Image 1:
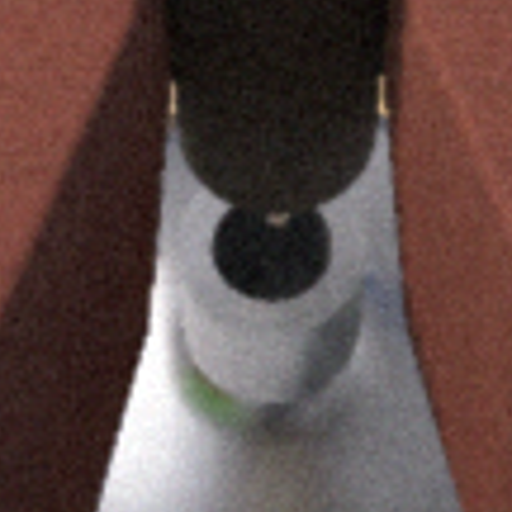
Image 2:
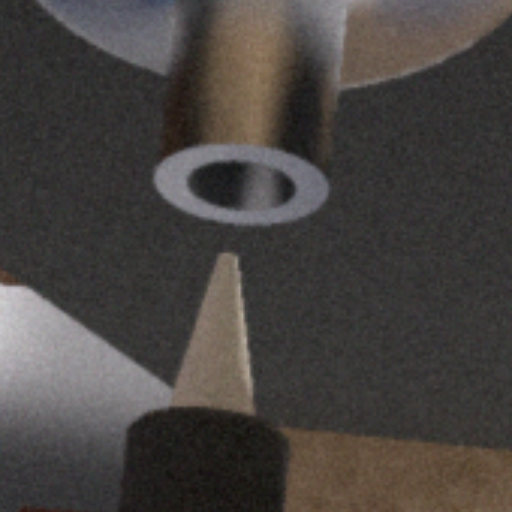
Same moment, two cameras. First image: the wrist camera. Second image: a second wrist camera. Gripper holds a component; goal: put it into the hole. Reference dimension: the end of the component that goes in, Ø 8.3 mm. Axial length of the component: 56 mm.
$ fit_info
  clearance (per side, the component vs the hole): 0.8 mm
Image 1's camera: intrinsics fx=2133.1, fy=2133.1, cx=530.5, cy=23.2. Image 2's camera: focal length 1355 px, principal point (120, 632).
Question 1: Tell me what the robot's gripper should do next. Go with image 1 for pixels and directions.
It's lined up and straight, so push it straight in.
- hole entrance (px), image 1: (272, 245)
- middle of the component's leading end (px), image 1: (278, 215)
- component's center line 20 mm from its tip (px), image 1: (277, 103)
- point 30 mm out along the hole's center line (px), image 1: (270, 80)
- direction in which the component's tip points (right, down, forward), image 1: [-0.10, 0.47, 0.87]
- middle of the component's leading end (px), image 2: (227, 256)
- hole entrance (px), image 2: (241, 186)
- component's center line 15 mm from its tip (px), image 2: (210, 419)
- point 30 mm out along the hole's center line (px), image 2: (206, 511)
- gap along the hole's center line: 7 mm
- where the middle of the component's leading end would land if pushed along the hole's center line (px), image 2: (235, 185)
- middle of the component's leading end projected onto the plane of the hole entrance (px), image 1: (278, 247)
